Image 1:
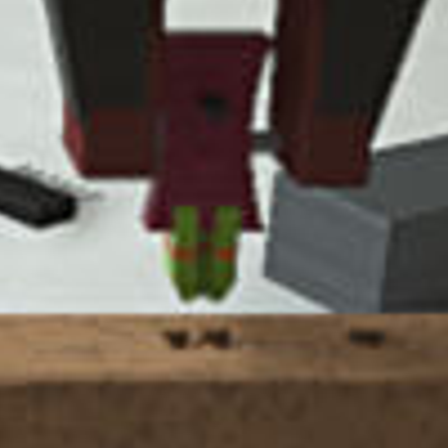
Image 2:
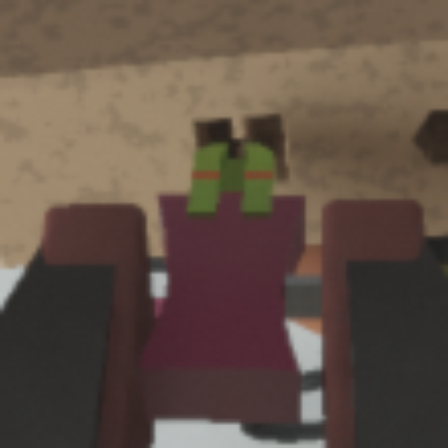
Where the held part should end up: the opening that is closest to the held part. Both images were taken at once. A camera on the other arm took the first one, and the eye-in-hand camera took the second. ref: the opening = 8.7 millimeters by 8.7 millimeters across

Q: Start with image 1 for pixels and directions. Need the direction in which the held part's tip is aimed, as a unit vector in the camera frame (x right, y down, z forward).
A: [-0.02, 0.92, 0.39]
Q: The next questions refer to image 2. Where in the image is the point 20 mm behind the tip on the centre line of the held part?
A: (225, 306)
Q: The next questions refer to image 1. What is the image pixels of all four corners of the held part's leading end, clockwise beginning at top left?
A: (176, 291), (216, 291), (222, 302), (181, 302)
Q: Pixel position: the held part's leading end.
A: (199, 296)
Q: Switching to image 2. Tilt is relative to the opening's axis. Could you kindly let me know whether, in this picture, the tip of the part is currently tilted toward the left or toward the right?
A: The tip is tilted toward the right.
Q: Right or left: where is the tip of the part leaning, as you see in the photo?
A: right
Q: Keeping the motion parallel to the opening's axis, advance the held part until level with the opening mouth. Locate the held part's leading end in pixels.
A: (237, 135)
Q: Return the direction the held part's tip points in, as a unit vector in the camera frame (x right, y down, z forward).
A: [0.03, -0.71, 0.70]
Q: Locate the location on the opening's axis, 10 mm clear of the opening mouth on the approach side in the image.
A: (242, 217)
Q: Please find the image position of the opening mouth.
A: (243, 152)
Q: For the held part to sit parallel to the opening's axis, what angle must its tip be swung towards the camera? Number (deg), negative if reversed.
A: 0
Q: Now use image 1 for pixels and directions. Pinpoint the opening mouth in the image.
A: (203, 338)
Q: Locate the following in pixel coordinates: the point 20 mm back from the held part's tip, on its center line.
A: (205, 128)
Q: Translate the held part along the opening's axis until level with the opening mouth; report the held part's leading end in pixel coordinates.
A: (196, 333)
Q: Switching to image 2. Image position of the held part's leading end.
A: (236, 164)
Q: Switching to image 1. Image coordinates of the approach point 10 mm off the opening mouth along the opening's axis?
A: (209, 256)
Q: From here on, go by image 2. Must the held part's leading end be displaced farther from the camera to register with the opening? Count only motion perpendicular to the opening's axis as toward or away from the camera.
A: yes
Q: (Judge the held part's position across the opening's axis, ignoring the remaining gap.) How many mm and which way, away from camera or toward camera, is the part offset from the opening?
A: 2 mm toward the camera.
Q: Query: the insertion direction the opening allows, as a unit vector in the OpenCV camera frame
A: [-0.01, -0.71, 0.70]
